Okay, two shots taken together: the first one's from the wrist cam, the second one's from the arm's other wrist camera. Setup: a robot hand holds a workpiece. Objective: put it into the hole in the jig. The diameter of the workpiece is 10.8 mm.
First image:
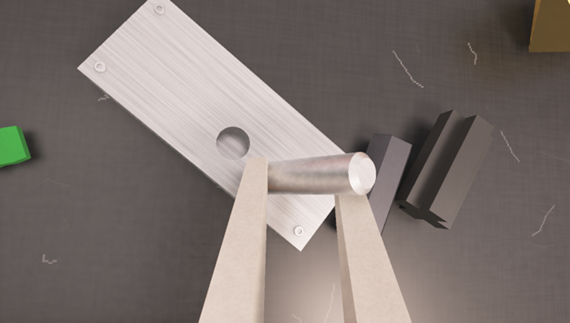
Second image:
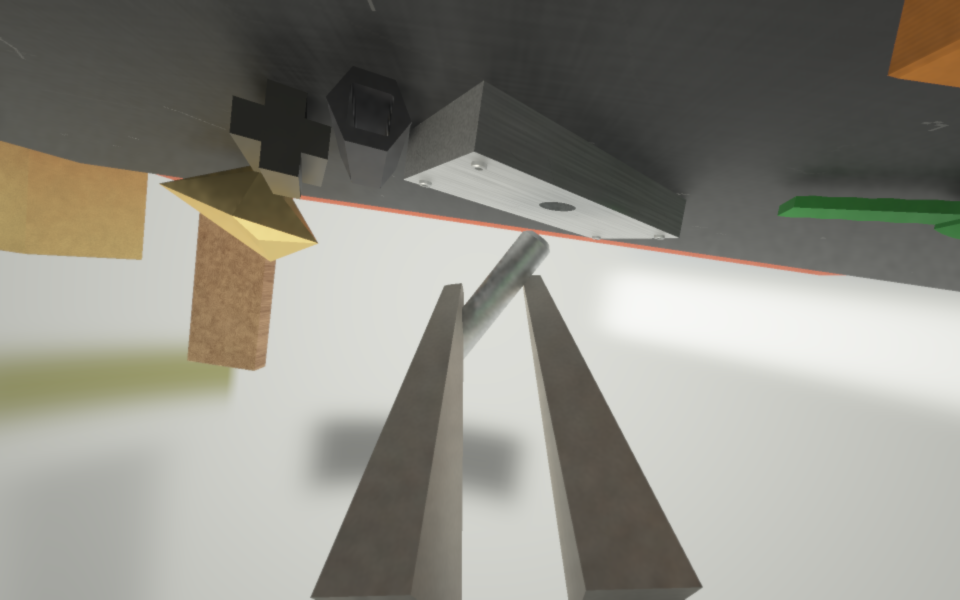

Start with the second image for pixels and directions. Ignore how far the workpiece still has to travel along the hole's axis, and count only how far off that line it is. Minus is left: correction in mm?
4.1 mm
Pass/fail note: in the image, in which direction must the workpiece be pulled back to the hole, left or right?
Right
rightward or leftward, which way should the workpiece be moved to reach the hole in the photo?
rightward
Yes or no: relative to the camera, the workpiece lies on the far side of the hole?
No
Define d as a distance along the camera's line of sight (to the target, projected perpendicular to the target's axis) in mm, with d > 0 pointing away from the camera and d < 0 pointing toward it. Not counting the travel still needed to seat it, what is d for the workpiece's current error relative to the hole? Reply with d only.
-14.9
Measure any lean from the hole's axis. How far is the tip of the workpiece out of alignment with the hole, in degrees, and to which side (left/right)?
30 degrees, right
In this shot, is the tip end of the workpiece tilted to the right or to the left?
It's tilted to the right.
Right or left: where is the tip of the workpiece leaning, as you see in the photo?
right
